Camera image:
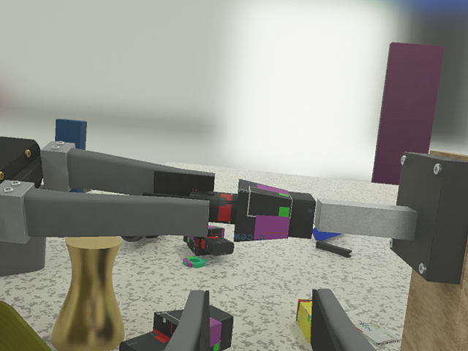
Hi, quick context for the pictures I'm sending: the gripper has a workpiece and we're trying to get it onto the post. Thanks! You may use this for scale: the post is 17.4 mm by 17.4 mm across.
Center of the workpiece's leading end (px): (310, 215)
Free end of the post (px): (317, 214)
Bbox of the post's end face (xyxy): [313, 197, 321, 231]
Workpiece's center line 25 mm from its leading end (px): (270, 211)
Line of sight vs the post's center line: 79.5°
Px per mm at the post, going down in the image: 1.6
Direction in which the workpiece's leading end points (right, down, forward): [1.00, 0.09, 0.00]
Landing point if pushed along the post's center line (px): (318, 216)

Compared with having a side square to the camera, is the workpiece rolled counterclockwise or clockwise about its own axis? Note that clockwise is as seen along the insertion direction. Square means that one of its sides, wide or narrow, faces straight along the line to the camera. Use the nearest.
Clockwise

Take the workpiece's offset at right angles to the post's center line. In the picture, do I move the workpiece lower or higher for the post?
Move it higher in the picture.

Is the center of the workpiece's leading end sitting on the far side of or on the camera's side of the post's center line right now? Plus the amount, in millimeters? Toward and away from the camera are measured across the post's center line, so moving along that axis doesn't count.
Can't tell exactly from this view: somewhere between 14 mm to the camera's side and 1 mm to the far side. I'd look again from closer, or from another side.

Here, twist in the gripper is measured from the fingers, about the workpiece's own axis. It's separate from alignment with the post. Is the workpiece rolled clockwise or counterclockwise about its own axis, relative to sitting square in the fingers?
Counterclockwise
